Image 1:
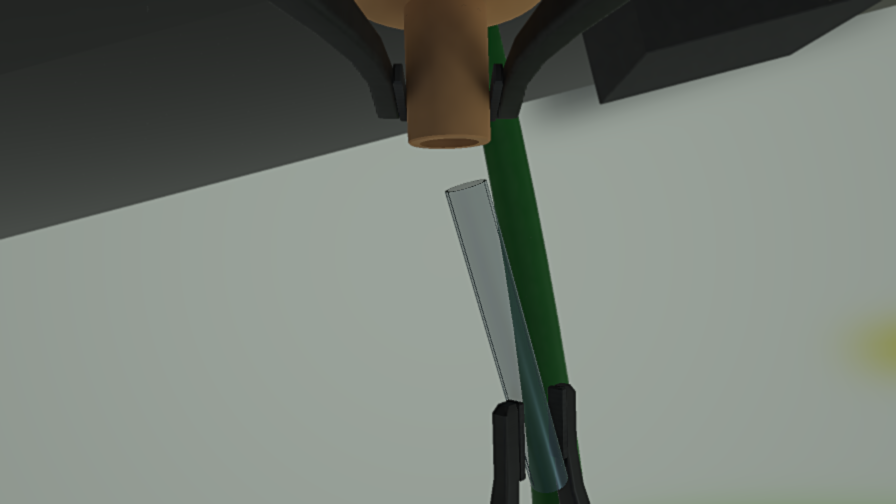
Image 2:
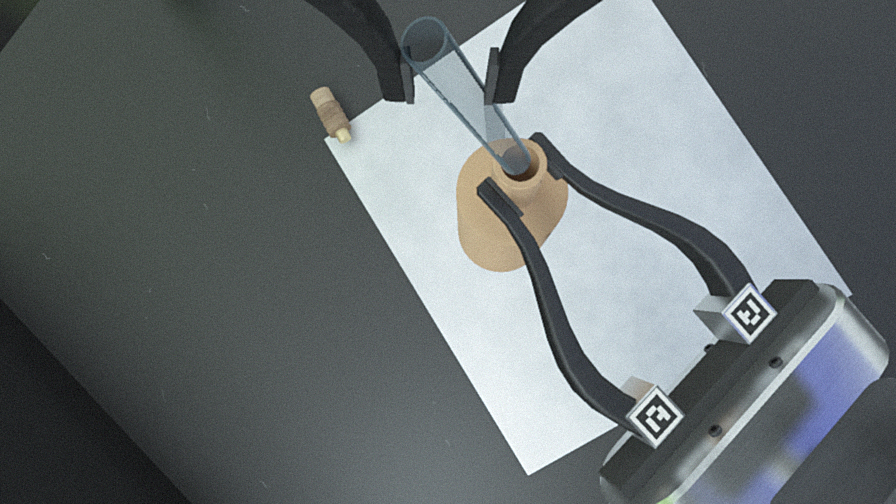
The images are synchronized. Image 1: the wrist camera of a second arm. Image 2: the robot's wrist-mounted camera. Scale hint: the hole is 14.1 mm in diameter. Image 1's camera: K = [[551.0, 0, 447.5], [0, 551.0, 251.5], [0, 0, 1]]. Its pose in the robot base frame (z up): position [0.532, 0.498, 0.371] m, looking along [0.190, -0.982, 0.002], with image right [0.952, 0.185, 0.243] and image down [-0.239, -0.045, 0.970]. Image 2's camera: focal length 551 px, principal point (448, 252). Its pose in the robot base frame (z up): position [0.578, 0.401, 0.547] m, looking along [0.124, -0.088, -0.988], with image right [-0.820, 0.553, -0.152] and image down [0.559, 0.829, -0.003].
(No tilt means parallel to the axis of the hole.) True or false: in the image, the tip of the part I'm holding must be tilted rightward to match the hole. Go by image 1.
True
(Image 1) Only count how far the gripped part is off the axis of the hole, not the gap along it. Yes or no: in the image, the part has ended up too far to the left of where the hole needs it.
No
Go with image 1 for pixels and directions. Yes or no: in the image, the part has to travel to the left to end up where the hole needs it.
Yes
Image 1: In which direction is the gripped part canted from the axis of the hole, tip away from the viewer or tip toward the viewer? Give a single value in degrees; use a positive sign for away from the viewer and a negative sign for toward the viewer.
-12
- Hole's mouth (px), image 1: (449, 143)
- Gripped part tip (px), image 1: (465, 185)
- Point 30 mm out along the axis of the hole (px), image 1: (453, 269)
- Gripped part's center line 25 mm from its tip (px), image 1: (493, 282)
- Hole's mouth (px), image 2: (520, 163)
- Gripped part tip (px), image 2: (516, 160)
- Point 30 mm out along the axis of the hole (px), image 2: (530, 129)
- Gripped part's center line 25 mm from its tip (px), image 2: (497, 136)
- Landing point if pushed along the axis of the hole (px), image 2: (513, 169)
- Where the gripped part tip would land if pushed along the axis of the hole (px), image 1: (464, 142)
